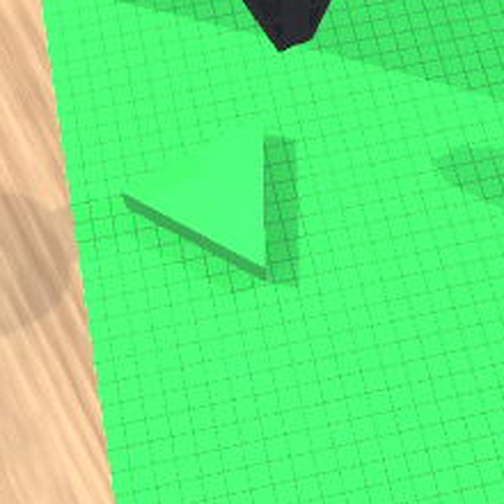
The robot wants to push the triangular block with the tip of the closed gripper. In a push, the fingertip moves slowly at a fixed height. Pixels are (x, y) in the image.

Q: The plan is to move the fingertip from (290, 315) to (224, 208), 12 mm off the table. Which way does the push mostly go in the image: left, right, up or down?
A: up

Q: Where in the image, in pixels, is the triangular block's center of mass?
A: (217, 197)

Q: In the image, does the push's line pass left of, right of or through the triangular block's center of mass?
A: Through it

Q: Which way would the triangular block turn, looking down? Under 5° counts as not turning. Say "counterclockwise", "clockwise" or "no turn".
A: no turn
